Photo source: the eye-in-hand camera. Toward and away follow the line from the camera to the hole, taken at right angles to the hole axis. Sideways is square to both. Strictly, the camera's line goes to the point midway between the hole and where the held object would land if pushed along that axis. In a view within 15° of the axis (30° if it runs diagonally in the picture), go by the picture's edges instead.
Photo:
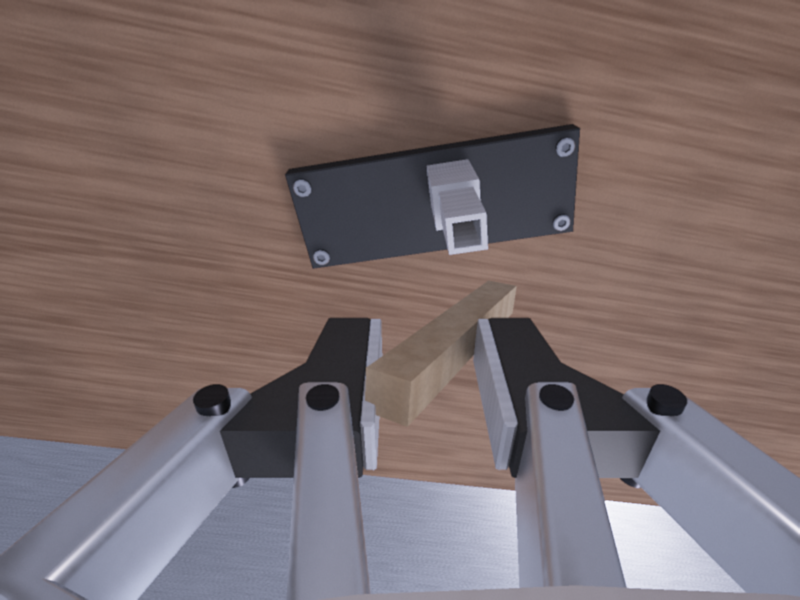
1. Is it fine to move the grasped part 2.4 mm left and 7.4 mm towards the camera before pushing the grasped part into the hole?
Not yet. Tilt the grasped part's back end 21 deg right and 26 deg away from the camera, pivoting on its tip. Turn it 9 deg counterclockwise, as seen from its back end. Then make that move, and guide it straight in.
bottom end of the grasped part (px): x=500, y=296
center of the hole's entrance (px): x=467, y=234
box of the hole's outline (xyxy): [452, 219, 481, 248]
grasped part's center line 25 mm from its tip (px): x=465, y=327
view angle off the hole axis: 26 deg
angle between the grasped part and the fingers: 32 deg
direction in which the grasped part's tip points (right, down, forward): [0.47, -0.26, 0.84]
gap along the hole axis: 24.6 mm
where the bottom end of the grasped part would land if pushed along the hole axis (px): x=483, y=252
